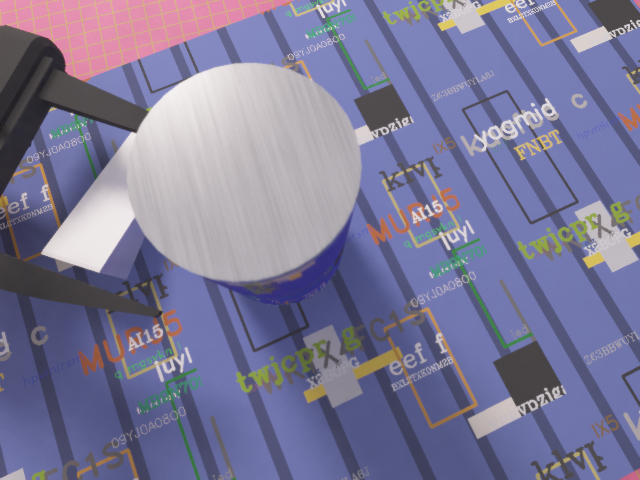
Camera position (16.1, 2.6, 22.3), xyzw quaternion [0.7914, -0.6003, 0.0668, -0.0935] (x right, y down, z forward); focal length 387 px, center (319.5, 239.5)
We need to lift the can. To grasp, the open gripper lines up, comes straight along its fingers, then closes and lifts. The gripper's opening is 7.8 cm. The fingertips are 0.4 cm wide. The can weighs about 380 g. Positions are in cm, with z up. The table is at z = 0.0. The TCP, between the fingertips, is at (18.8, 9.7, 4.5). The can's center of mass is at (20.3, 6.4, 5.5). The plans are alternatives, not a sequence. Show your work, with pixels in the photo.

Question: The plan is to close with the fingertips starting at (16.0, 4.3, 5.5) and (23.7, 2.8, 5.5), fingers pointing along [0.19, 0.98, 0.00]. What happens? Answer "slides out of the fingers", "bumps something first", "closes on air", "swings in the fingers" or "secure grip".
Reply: Open fingertips: (284, 321) and (362, 168)
Their height above the table: 5.5 cm
Way in: clear.
The fingers overlap it by 0.8 cm from their tips.
They meet a corner or a slope.
That's too steep for friction to hold.
Answer: slides out of the fingers

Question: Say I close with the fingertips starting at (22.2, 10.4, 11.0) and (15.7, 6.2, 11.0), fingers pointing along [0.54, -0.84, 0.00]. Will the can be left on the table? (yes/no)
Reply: Open fingertips: (148, 83) and (201, 309)
Their height above the table: 11.0 cm
Way in: clear.
The fingers overlap it by 1.4 cm from their tips.
They meet a corner or a slope.
That's too steep for friction to hold.
Answer: yes
